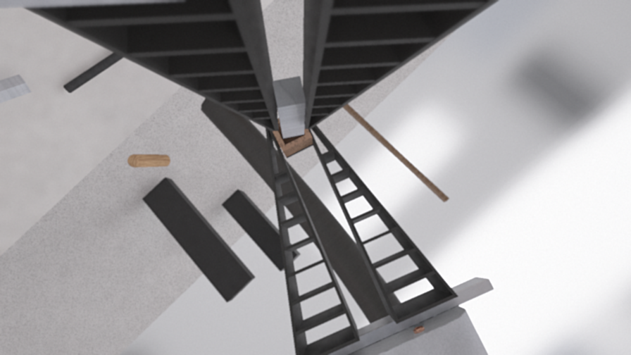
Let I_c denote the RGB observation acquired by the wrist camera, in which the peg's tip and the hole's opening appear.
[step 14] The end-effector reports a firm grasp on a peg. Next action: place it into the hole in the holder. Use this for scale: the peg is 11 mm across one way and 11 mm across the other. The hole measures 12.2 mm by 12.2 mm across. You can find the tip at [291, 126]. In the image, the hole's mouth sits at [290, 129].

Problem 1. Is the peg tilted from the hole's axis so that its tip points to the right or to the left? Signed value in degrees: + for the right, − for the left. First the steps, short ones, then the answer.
Tip at [291, 126]
30 mm back along its center line: [290, 107]
If it were straight, that would be at [286, 109]
The difference has a component of 3.9 px to the right
At about 2.29 px/mm, that's 3.9 / 2.29 = 1.7 mm
Its tail end leans asin(1.7 / 30) = 3° that way, so its tip points to the left
Answer: -3
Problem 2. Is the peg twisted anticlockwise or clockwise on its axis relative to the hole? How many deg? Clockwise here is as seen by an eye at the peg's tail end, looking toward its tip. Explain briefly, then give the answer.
Across its tip, its midline runs from [281, 128] to [301, 124]
Matched to the hole, that would run from [282, 130] to [301, 121]
So it's rolled about 15° clockwise
Answer: 15 degrees clockwise
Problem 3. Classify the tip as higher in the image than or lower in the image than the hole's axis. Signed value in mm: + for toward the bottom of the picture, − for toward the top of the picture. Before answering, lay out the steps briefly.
Tip at [291, 126], hole at [290, 129]
Gap along the axis ≈ 5.0 mm
Pushed straight in, it lands at [292, 128]
Its miss has a component of 1.5 px toward the top of the picture
Scale that way ≈ 1.84 px/mm
Offset = 1.5 / 1.84 = 0.8 mm
Answer: -0.8
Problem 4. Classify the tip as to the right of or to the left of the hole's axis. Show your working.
Tip at [291, 126], hole at [290, 129]
Gap along the axis ≈ 5.0 mm
Pushed straight in, it lands at [292, 128]
Its miss has a component of 2.1 px to the right
Scale that way ≈ 1.87 px/mm
Offset = 2.1 / 1.87 = 1.1 mm
Answer: right
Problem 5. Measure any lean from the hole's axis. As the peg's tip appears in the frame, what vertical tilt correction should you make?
Tip tilted up
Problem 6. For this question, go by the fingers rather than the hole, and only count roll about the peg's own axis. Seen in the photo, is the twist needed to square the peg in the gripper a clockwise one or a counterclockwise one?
It's a clockwise twist.
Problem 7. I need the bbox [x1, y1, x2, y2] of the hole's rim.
[274, 115, 305, 145]
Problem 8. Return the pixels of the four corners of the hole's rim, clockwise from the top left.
[274, 125], [295, 115], [305, 134], [285, 145]
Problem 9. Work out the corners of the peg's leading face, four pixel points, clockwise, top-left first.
[279, 118], [299, 114], [304, 134], [283, 138]
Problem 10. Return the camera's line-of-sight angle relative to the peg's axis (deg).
16
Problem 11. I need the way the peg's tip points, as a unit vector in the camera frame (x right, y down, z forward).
[-0.05, 0.13, 0.99]
